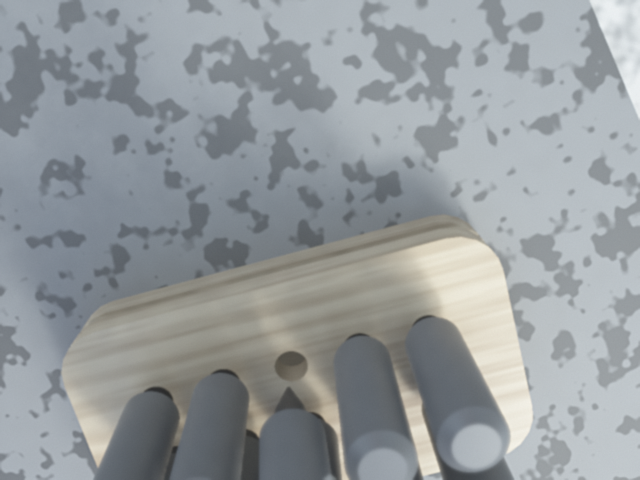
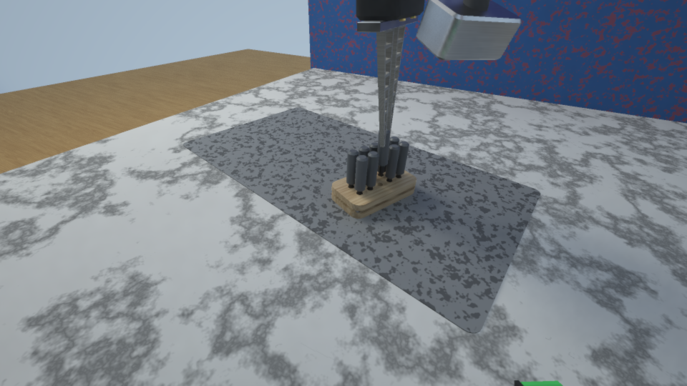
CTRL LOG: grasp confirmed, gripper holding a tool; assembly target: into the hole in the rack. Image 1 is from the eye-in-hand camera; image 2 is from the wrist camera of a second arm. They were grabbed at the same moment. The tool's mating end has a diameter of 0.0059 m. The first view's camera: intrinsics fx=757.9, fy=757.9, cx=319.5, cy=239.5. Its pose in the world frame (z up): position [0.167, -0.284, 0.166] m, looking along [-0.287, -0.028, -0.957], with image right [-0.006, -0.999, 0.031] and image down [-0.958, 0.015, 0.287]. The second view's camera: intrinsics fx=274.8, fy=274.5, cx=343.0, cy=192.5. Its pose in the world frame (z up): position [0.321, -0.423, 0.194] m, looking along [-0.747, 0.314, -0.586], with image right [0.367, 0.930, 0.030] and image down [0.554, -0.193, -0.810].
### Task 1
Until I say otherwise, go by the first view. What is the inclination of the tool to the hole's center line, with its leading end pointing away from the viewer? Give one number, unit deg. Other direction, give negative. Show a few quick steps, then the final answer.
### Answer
Leading end at [288, 388]
20 mm back along its center line: [292, 446]
If it were straight, that would be at [287, 442]
The difference has a component of 3.6 px away from the viewer
At about 5.04 px/mm, that's 3.6 / 5.04 = 0.7 mm
Its rear end leans asin(0.7 / 20) = 2° that way, so its leading end points toward the viewer
Final answer: -2
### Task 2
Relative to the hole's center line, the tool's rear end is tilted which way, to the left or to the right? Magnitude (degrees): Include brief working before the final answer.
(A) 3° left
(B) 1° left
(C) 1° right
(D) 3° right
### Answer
Leading end at [288, 388]
20 mm back along its center line: [292, 446]
If it were straight, that would be at [287, 442]
The difference has a component of 5.3 px to the right
At about 5.72 px/mm, that's 5.3 / 5.72 = 0.9 mm
Its rear end leans asin(0.9 / 20) = 3° that way, so its leading end points to the left
Final answer: D
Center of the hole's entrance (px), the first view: [291, 366]
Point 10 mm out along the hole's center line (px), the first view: [291, 388]
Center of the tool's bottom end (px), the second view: [381, 176]
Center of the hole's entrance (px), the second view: [379, 184]
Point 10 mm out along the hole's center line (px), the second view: [380, 177]
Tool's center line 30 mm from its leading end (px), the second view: [383, 152]
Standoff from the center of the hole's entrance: 10.9 mm
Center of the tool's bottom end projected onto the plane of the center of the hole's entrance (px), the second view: [380, 184]
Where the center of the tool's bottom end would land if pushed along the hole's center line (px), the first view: [289, 364]
